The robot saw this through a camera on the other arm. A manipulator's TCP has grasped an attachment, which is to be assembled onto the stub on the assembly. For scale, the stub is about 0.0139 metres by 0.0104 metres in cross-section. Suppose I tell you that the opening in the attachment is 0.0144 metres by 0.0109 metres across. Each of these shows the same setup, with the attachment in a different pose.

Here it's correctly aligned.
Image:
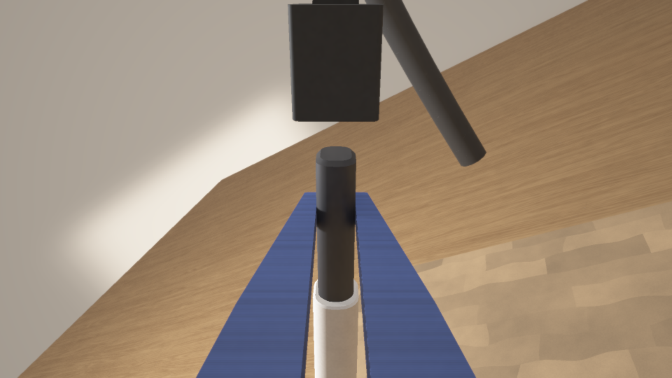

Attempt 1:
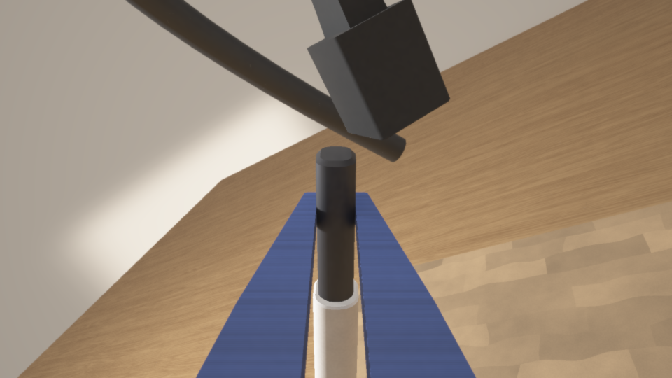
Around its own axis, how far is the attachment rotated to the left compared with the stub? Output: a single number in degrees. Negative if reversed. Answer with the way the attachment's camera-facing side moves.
-21.9

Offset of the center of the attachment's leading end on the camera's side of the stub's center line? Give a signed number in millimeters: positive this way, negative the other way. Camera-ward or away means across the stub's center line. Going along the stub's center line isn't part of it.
-1
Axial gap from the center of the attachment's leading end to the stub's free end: 9 mm

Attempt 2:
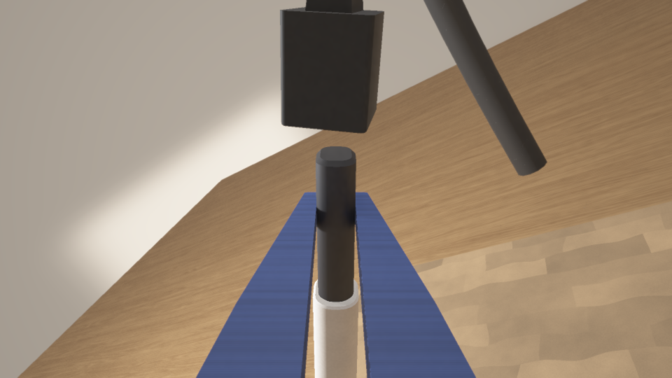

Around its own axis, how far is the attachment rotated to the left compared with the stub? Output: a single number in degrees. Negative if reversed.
+10.3

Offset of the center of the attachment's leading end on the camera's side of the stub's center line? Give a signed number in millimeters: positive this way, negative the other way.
+2
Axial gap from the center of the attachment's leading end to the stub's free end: 10 mm

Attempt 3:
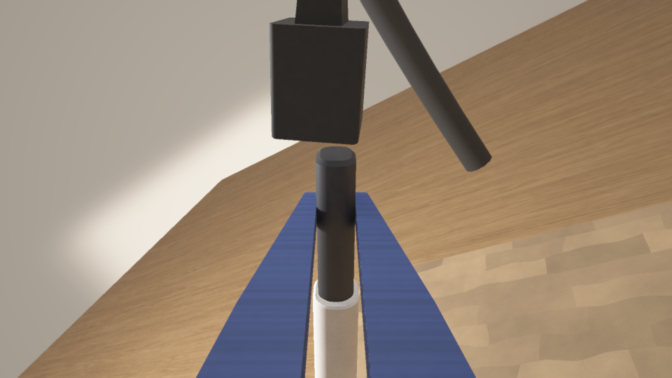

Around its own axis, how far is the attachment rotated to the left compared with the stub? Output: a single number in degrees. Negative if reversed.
+5.3

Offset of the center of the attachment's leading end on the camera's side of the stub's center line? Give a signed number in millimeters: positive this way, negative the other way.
+3
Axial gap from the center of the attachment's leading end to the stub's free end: 8 mm

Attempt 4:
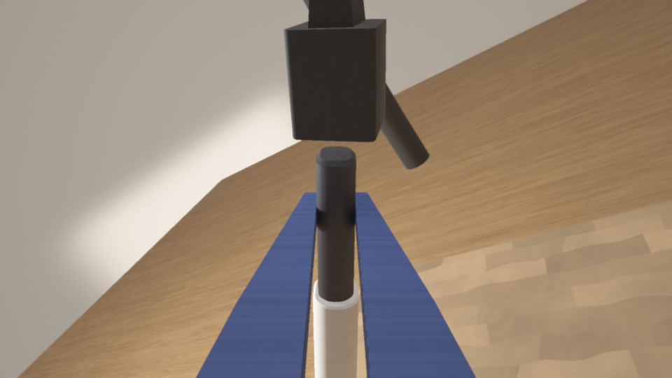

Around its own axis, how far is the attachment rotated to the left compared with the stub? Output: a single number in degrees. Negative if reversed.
+11.3

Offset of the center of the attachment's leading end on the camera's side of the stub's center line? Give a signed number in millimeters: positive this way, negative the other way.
0
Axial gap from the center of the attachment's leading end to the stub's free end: 7 mm
